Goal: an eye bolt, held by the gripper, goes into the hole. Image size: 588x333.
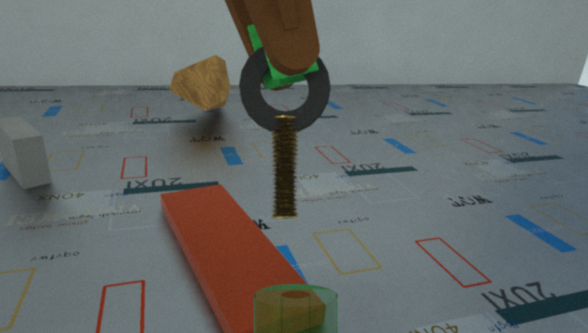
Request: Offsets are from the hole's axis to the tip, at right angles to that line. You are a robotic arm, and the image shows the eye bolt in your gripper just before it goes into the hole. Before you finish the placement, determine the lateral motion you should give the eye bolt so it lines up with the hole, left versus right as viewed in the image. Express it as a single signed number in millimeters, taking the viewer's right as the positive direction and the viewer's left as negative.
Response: +2.4 mm
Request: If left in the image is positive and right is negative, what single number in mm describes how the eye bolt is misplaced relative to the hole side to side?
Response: +2.4 mm
